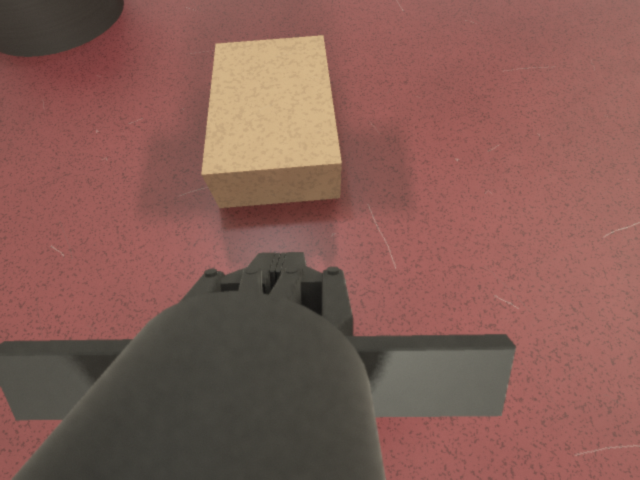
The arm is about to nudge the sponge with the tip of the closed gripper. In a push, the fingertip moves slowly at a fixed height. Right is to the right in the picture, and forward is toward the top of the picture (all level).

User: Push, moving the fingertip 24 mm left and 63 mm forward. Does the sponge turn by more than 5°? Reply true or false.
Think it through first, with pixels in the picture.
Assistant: The push goes from (282, 272) to (243, 164).
In the picture, it goes mostly up.
The center of mass is at (274, 116).
The push's line passes left of the center of mass.
Pushing up, left of the center of mass, turns it clockwise.
Answer: true
